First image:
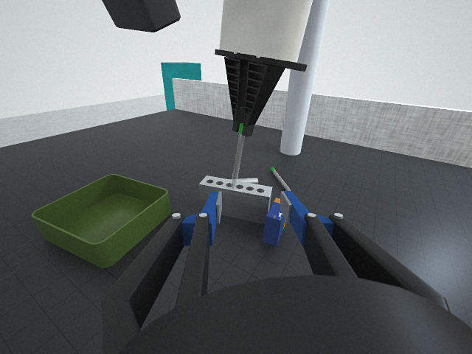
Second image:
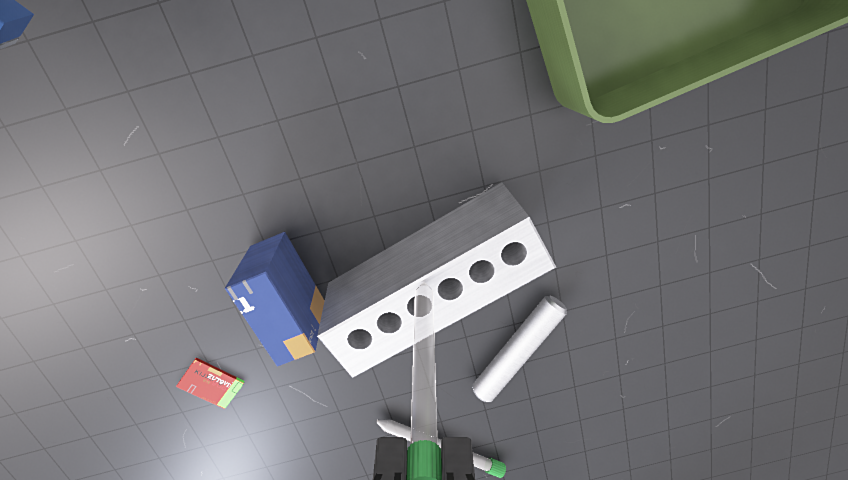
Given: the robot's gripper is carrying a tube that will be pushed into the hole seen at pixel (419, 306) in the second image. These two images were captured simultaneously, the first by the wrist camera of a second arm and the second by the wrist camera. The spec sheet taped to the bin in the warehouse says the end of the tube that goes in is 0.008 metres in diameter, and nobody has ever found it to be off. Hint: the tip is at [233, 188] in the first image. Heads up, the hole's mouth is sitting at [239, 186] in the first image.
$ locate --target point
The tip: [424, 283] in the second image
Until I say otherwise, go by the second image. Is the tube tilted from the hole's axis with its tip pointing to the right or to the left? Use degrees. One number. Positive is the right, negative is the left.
5
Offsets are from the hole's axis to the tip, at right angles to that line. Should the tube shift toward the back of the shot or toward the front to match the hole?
Toward the back
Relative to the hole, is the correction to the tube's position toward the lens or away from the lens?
Away from the lens
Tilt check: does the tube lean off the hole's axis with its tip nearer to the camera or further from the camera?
Nearer
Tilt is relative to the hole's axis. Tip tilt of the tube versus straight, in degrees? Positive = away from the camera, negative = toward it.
-4°
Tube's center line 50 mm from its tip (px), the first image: [237, 159]
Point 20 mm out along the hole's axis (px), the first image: [240, 175]
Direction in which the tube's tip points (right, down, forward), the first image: [-0.14, 0.85, 0.51]
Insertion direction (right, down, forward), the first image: [-0.03, 0.86, 0.51]
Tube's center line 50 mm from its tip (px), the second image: [424, 360]
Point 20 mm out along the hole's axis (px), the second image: [422, 331]
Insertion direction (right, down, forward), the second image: [-0.08, -0.40, 0.91]
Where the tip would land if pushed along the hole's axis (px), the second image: [423, 283]
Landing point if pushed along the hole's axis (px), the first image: [233, 188]
